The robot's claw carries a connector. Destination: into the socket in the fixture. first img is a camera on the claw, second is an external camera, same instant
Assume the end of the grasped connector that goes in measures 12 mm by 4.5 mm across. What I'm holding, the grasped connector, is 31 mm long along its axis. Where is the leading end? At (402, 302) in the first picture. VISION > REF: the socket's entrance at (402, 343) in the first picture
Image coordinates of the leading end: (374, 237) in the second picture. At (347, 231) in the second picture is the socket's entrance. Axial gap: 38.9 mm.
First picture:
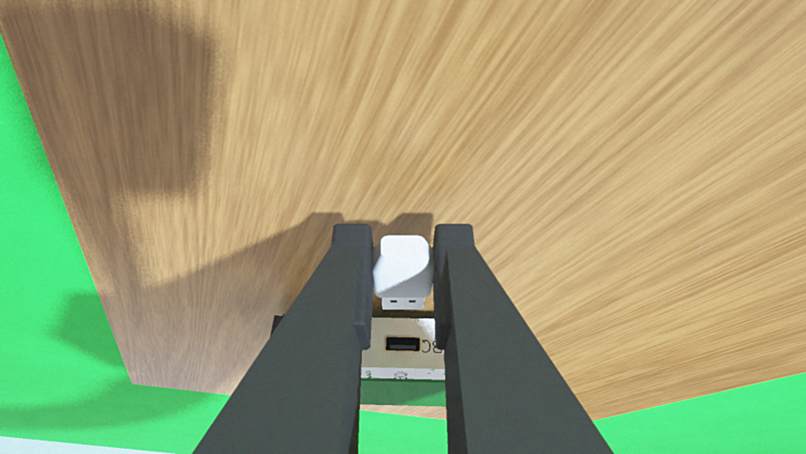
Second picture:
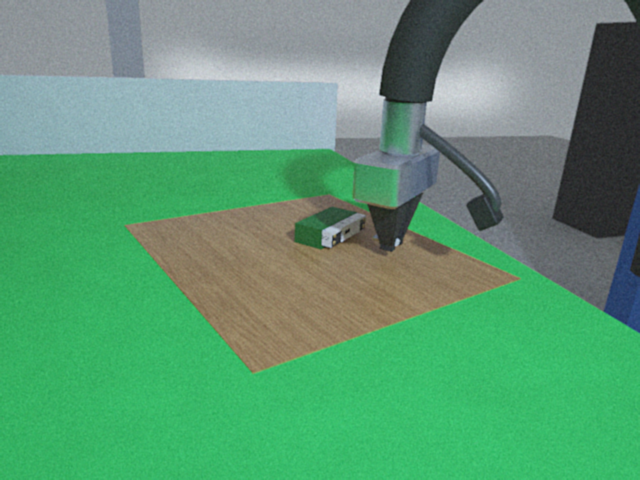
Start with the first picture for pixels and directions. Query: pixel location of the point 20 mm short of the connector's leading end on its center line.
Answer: (402, 269)
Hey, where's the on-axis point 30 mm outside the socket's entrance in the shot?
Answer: (402, 311)
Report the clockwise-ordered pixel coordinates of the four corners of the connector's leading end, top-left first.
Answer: (382, 295), (423, 295), (423, 309), (382, 309)
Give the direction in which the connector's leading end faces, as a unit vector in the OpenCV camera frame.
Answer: [0.00, 0.57, 0.82]
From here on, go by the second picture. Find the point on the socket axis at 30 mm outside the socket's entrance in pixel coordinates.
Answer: (368, 236)
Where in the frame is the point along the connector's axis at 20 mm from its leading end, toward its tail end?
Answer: (389, 240)
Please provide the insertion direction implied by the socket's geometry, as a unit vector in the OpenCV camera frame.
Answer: [-0.84, -0.23, 0.48]
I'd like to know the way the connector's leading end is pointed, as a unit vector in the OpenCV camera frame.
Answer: [-0.84, -0.23, 0.48]
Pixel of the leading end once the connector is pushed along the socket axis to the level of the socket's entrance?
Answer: (347, 230)
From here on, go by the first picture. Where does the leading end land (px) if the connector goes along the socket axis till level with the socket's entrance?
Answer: (402, 347)
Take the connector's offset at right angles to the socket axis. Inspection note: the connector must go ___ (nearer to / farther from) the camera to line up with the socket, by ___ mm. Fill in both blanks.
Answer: Farther from, 1.2 mm
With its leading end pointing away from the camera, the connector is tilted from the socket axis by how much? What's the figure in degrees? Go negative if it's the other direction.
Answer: 0
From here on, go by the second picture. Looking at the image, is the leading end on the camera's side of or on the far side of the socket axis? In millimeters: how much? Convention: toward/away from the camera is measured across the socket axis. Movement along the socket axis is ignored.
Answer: 0.5 mm to the camera's side
